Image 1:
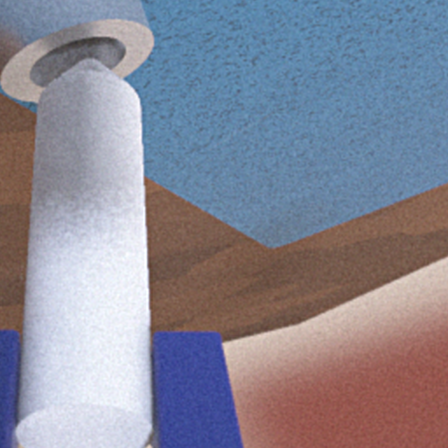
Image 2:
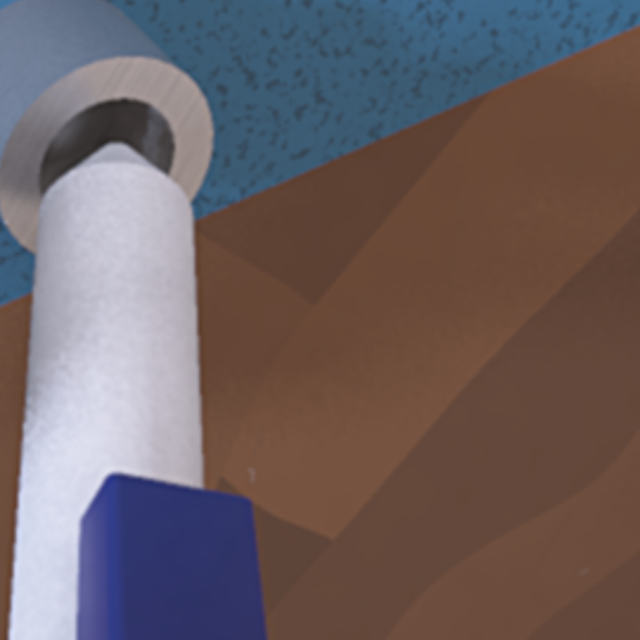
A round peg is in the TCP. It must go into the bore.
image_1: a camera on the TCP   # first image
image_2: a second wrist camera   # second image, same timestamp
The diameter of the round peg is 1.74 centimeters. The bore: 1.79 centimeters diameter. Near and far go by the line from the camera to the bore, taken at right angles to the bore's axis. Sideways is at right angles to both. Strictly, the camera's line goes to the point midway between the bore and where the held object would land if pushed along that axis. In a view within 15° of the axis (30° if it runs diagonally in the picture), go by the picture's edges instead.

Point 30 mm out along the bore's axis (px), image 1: (128, 219)
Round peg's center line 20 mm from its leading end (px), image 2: (114, 281)
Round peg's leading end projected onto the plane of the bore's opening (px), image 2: (112, 151)
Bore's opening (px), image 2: (108, 165)
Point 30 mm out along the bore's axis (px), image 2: (226, 307)
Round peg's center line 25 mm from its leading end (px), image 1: (88, 174)
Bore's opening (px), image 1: (78, 63)
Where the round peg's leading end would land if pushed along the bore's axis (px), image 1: (87, 61)
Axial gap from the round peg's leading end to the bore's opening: 1 mm
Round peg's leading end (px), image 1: (89, 66)
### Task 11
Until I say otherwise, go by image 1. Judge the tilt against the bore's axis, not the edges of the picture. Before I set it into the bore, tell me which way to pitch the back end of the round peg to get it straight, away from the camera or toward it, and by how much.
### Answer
Away from the camera by 24°
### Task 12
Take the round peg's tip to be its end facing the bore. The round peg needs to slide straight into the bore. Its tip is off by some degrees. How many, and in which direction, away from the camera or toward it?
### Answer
24 degrees, away from the camera.
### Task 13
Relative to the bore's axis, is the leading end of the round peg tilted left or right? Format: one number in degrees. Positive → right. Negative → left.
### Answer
13
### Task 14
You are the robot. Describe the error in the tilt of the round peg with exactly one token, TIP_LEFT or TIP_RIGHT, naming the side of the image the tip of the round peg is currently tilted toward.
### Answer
TIP_RIGHT
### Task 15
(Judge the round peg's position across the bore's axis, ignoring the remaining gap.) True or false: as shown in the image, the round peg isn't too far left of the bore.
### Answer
True
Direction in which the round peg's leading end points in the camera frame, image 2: [0.00, -0.75, 0.66]
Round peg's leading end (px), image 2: (116, 156)
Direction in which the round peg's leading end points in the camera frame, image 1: [0.00, -0.75, 0.66]
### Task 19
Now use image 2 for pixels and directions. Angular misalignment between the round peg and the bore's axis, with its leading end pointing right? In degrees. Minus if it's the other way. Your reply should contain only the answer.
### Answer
27
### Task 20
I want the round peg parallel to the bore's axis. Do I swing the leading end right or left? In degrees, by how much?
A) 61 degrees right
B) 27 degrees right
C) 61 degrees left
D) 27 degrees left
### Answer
D
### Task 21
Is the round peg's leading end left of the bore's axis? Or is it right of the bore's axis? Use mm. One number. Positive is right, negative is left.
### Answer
1
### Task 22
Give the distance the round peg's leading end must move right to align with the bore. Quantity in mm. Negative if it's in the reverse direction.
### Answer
-1
